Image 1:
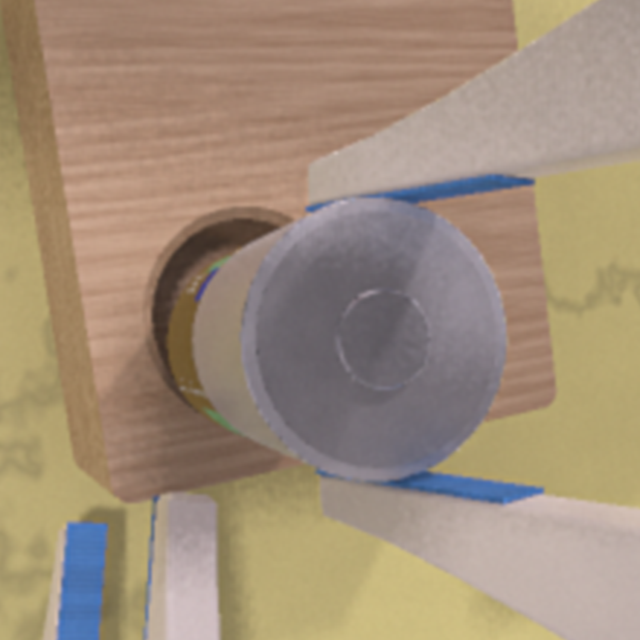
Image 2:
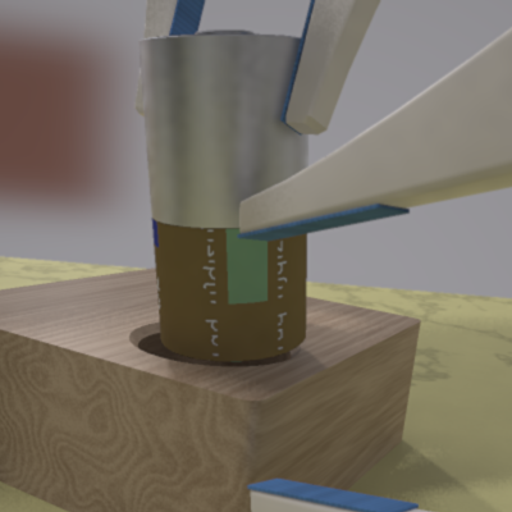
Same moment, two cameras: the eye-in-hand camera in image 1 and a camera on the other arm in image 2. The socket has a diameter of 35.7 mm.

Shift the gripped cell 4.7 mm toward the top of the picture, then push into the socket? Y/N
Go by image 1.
No. Swing the gripped cell's tail end 7° further from the camera, pivoting on its tip. Then make that move, and slide it straight in.
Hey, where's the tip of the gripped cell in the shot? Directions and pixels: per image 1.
(260, 342)
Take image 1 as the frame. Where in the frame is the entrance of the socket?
(252, 316)
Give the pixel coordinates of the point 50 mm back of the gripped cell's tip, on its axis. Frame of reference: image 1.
(350, 340)
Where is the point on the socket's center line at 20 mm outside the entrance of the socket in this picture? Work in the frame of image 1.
(295, 314)
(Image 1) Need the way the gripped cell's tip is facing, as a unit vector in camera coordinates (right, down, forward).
[-0.32, 0.00, 0.95]
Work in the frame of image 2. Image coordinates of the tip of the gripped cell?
(233, 335)
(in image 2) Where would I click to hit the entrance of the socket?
(215, 340)
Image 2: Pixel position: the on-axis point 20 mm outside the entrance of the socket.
(221, 254)
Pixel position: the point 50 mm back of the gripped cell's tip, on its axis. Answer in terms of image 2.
(226, 100)
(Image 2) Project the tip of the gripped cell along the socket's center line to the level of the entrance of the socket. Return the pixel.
(233, 344)
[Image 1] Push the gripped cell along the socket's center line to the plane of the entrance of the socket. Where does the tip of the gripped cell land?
(255, 342)
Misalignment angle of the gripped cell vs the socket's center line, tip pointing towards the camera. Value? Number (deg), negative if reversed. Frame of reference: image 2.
-5
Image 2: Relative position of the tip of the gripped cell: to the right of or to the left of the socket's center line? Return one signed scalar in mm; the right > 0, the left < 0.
4.1
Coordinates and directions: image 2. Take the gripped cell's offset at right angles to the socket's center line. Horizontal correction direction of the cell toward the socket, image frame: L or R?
L
